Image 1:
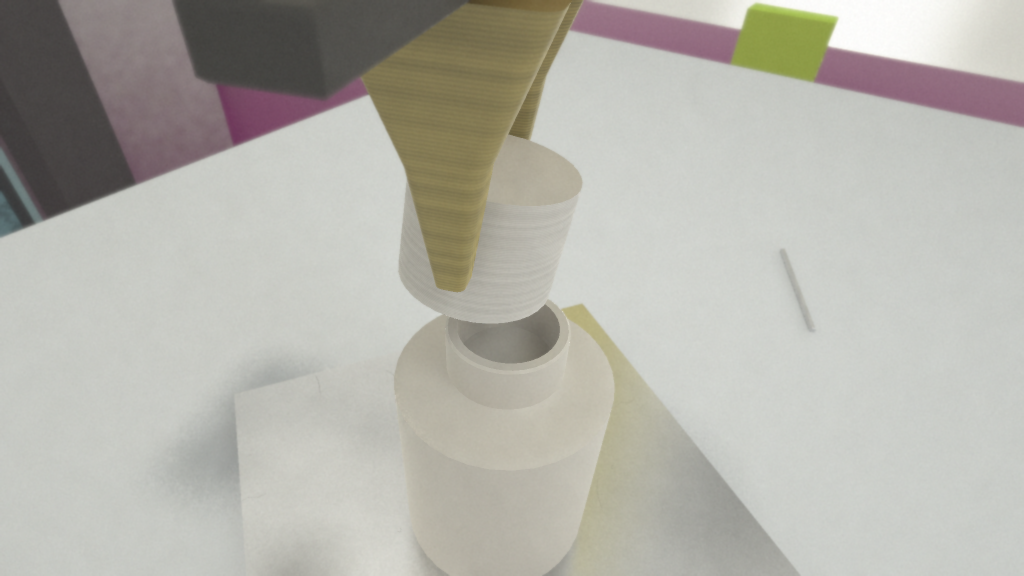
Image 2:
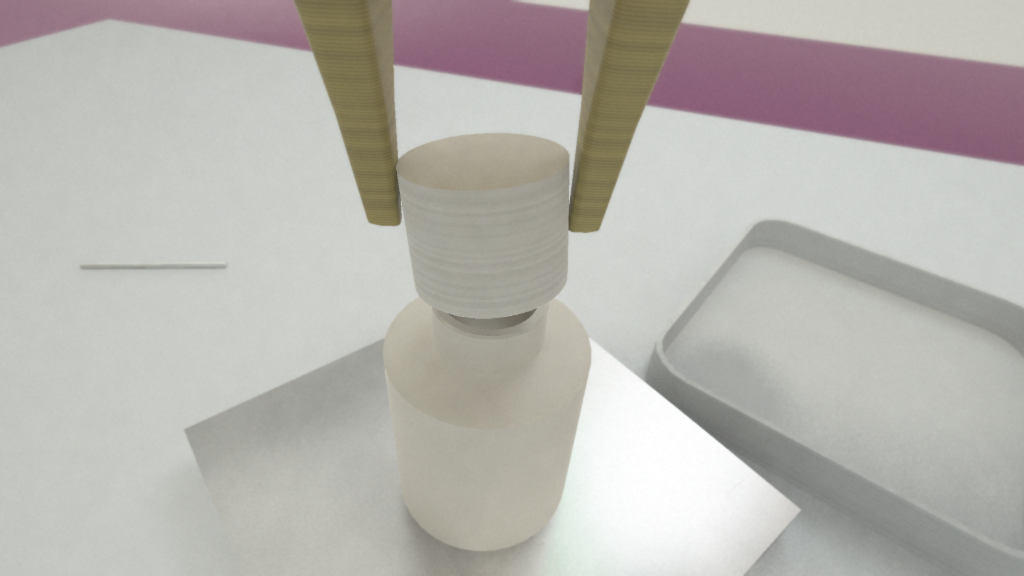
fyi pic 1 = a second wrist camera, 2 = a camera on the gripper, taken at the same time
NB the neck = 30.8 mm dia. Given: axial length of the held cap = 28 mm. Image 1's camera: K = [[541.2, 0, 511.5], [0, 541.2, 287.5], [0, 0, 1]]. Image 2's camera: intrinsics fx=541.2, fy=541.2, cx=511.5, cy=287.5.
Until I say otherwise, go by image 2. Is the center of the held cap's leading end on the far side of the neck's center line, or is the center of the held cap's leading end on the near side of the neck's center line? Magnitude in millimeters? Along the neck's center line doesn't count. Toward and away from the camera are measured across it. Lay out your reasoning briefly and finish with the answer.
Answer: Image 2: lower end at x=491, y=275, neck at x=490, y=296
Image 1: lower end at x=475, y=274, neck at x=508, y=325
Let g be the gap along the axis, d the offset away from image 2's camera, and s the offset to the right in image 2
s ≈ 0.0 mm
In image 2 it looks 4.8 mm out along the axis: 0.76 g + 0.65 d = 4.8
In image 1 it looks -8.4 mm across the axis (right is positive): 0.98 d - 0.21 s = -8.4
Solving: g = 13.6 mm, d = -8.6 mm
Final answer: 8.6 mm to the near side
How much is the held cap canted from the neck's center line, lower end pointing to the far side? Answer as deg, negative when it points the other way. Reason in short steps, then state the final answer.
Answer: If it were straight, the held cap would be seen about 52° from end-on
It's seen about 59° from end-on
Its top leans 59 - 52 = 7° to the far side, so its lower end points to the near side
Final answer: -7
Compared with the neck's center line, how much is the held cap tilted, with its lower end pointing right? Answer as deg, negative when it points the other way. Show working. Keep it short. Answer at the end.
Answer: Lower end at x=491, y=275
20 mm back along its center line: x=485, y=194
If it were straight, that would be at x=494, y=199
The difference has a component of 9.1 px left
At about 4.77 px/mm, that's 9.1 / 4.77 = 1.9 mm
Its top leans asin(1.9 / 20) = 5° that way, so its lower end points right
Final answer: 5
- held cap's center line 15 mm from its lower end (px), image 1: x=486, y=218
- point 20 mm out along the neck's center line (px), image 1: x=513, y=259
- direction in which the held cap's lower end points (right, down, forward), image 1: [-0.20, 0.80, 0.57]
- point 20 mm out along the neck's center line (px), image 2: x=493, y=231
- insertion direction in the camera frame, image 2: [-0.06, 0.77, 0.63]
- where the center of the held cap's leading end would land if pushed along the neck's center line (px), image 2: x=489, y=318
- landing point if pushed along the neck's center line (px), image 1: x=474, y=317
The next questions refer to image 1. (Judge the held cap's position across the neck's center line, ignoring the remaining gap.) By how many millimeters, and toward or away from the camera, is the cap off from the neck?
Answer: 2.1 mm away from the camera.
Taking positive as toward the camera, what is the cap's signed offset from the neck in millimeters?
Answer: -2.1 mm
